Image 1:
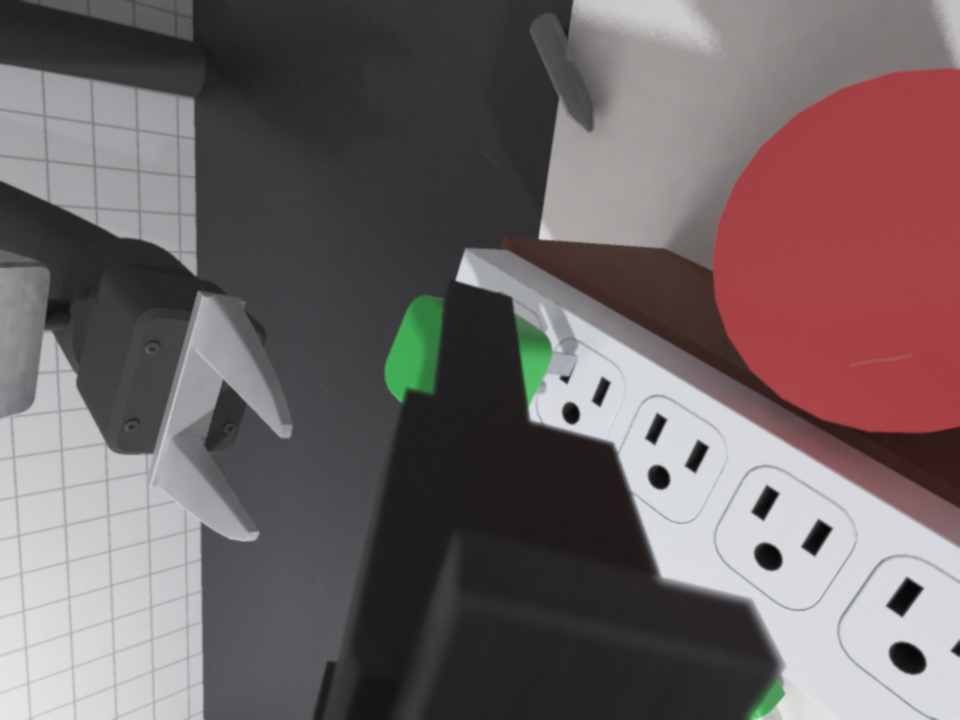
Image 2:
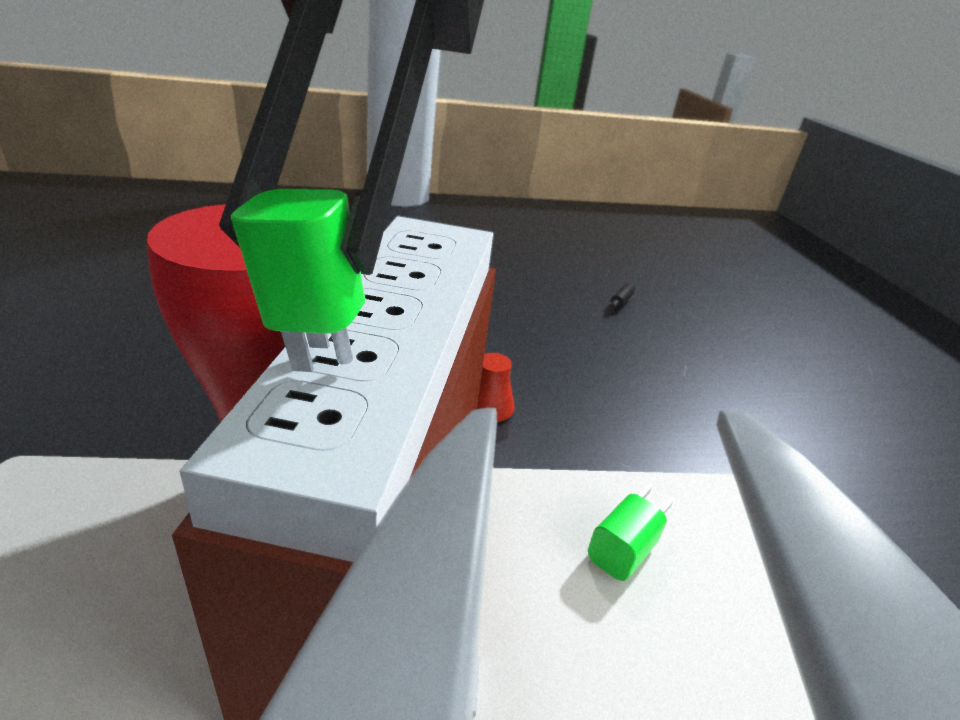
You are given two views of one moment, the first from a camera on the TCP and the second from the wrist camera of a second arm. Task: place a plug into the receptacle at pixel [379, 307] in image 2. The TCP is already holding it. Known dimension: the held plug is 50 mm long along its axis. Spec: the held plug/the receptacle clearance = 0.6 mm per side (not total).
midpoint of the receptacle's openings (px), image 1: (667, 458)
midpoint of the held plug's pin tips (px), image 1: (549, 369)
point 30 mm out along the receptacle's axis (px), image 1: (600, 483)
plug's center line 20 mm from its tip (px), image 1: (504, 365)
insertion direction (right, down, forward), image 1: [0.71, -0.08, 0.70]
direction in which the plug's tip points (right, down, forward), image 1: [0.68, 0.07, 0.73]
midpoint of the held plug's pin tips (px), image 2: (327, 359)
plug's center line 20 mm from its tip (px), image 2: (313, 303)
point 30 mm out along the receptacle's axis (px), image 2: (380, 231)
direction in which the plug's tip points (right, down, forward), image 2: [0.04, 0.82, 0.58]
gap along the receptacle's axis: 3 mm
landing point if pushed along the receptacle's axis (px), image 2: (327, 368)
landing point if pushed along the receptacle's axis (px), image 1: (556, 368)

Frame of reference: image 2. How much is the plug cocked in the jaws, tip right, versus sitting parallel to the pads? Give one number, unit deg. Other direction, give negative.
9

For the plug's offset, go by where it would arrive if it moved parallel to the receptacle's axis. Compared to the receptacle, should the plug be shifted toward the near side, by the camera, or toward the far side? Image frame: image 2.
Toward the far side, 38 mm.

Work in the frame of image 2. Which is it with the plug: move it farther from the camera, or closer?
Move it farther from the camera, 38 mm.

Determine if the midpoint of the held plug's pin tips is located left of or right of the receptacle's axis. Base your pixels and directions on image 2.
left

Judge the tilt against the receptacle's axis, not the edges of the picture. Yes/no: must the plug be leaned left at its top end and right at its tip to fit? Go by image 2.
no
